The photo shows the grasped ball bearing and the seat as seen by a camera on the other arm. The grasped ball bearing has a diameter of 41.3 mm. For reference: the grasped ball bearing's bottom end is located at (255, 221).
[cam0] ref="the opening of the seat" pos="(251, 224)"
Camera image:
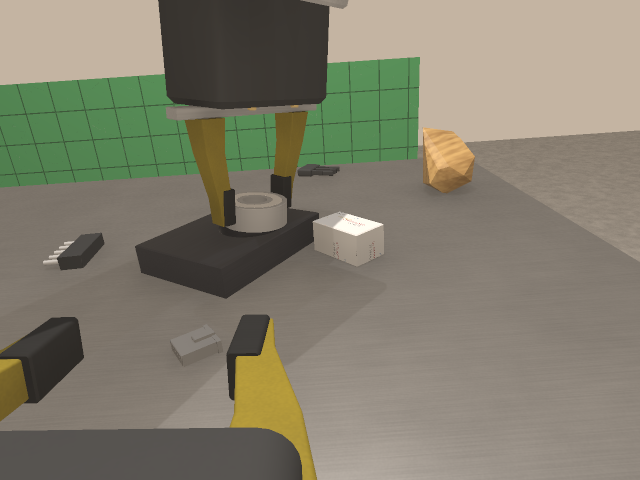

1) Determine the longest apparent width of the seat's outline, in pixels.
65 px
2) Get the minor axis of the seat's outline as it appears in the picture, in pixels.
21 px
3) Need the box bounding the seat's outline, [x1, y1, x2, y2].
[219, 214, 283, 236]
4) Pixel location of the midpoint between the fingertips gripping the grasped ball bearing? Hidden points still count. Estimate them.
(254, 213)
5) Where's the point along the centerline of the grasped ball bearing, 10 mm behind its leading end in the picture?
(254, 206)
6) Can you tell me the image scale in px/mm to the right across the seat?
1.6
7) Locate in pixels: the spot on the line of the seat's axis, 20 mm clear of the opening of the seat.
(248, 195)
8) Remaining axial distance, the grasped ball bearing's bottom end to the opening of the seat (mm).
2.1 mm
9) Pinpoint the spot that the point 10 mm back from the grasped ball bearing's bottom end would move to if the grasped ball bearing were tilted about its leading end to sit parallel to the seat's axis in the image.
(253, 206)
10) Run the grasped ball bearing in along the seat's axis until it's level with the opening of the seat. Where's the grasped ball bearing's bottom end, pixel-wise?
(255, 224)
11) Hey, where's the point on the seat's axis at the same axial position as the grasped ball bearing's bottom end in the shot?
(251, 221)
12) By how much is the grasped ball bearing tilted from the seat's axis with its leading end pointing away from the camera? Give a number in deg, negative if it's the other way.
0.0
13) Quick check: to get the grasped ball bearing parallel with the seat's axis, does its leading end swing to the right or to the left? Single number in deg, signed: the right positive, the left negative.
5.5
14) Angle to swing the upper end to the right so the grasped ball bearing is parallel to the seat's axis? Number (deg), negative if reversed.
-5.5
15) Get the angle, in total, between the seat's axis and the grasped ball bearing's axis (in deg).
5.5°
